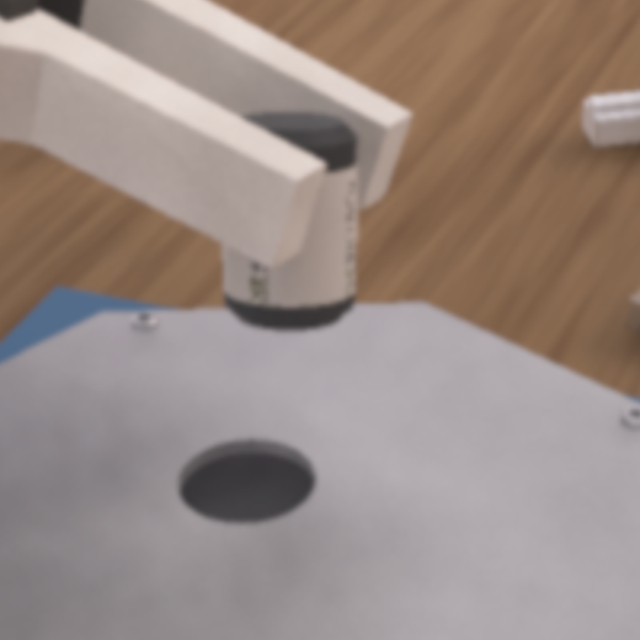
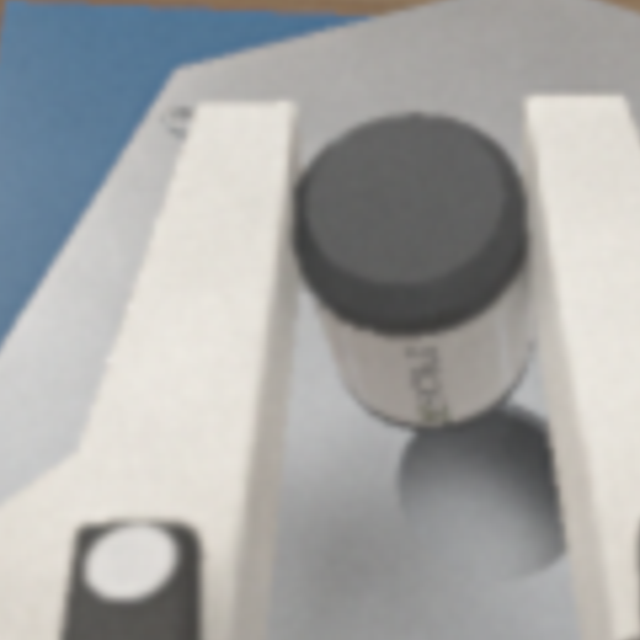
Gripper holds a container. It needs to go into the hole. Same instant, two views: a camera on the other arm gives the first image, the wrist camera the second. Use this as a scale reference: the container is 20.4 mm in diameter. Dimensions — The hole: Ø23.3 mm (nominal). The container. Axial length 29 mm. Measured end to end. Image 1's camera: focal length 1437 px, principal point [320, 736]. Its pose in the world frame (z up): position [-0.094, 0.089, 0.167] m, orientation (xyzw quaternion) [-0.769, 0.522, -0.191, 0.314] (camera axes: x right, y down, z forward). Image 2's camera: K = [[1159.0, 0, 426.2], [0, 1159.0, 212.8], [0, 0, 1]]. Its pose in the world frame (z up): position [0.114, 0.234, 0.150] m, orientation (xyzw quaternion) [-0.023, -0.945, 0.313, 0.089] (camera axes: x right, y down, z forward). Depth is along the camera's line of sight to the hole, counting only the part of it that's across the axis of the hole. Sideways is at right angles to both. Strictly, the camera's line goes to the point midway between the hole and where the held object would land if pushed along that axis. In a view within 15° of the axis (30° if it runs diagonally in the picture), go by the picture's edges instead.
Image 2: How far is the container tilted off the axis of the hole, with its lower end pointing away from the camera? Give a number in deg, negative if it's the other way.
10
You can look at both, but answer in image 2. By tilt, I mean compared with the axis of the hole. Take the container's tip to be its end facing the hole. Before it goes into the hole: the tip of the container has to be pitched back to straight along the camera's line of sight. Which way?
Toward the lens
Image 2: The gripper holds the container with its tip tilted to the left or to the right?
The tip is tilted to the right.
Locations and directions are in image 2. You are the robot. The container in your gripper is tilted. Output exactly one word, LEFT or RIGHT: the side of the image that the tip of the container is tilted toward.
RIGHT
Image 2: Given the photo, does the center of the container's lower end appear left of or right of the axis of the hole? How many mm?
11.7 mm left
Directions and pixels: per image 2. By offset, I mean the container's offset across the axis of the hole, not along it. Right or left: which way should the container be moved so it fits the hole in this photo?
right
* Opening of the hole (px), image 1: [246, 480]
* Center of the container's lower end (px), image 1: [289, 316]
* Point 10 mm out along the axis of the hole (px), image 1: [242, 429]
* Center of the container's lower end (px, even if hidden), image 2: [435, 346]
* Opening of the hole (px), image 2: [493, 484]
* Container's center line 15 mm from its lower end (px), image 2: [420, 276]
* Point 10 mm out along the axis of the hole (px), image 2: [510, 448]
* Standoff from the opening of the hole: 25.4 mm
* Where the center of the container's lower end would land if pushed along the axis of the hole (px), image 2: [401, 452]
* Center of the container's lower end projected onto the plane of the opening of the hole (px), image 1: [297, 449]
